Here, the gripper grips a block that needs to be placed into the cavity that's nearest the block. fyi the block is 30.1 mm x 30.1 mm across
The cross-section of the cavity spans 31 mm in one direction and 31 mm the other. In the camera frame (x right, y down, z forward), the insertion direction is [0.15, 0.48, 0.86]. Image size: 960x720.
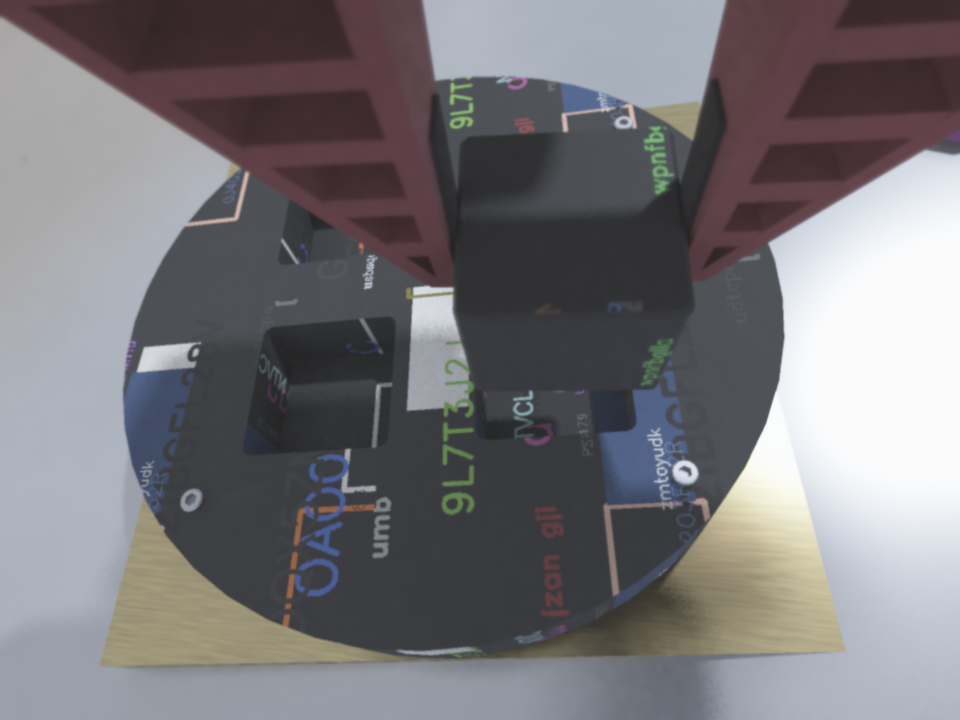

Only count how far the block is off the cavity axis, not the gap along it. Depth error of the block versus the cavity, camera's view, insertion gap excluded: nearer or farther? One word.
nearer
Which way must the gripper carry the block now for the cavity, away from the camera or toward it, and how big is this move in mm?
Away from the camera, 1.1 mm.
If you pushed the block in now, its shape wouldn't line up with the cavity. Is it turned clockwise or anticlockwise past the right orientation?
It's turned clockwise past it.
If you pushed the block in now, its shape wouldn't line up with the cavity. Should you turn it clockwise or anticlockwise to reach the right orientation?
Turn it anticlockwise.
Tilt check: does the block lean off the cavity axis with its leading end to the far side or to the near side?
Far side
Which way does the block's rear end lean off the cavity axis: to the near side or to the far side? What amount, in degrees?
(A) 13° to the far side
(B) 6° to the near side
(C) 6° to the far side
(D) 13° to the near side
B
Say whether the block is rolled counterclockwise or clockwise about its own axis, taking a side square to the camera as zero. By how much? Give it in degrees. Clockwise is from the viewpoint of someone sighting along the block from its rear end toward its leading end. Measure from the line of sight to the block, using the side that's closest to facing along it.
Counterclockwise, 5°
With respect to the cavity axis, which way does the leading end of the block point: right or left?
Left
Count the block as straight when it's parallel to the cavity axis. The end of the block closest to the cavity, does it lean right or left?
It leans left.
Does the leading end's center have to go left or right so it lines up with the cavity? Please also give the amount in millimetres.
Left, 3.1 mm
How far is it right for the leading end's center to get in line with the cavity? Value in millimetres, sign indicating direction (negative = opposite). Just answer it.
-3.1
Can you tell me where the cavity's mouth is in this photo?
(550, 364)
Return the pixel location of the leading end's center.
(562, 309)
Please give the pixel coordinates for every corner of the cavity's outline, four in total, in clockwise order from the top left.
(475, 308), (618, 295), (638, 430), (475, 440)
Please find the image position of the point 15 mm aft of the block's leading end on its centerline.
(565, 263)
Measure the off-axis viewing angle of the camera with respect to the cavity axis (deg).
28°
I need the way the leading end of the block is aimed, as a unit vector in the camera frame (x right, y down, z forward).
[0.09, 0.39, 0.92]
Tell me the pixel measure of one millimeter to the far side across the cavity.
4.3
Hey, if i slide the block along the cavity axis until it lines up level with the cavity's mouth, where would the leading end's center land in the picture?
(566, 368)
